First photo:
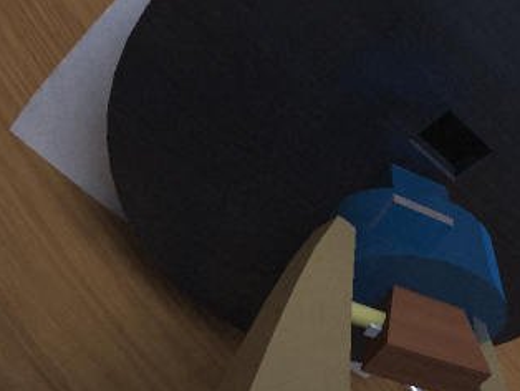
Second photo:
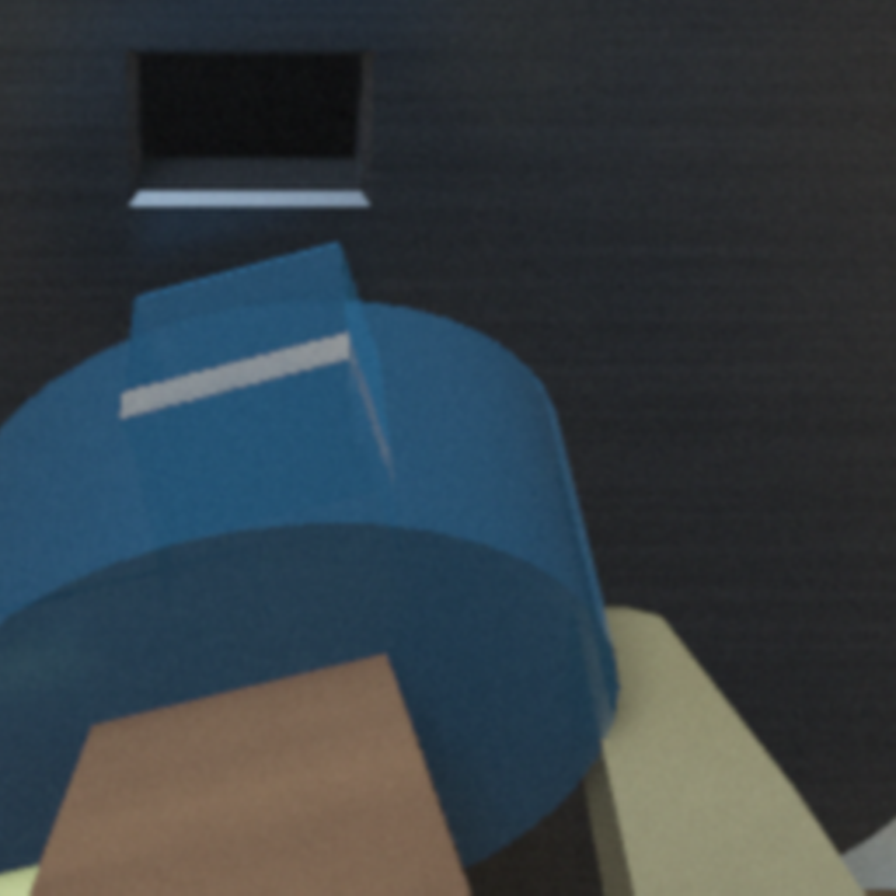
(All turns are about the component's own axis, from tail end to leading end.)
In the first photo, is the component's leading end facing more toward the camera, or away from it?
Away
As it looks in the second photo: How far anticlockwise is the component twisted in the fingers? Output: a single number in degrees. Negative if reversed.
18
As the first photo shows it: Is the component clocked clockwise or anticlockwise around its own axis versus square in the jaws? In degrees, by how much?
18 degrees anticlockwise
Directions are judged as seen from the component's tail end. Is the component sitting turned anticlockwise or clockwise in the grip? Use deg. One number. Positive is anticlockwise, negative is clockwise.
18
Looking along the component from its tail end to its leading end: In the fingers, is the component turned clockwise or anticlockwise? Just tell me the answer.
Anticlockwise
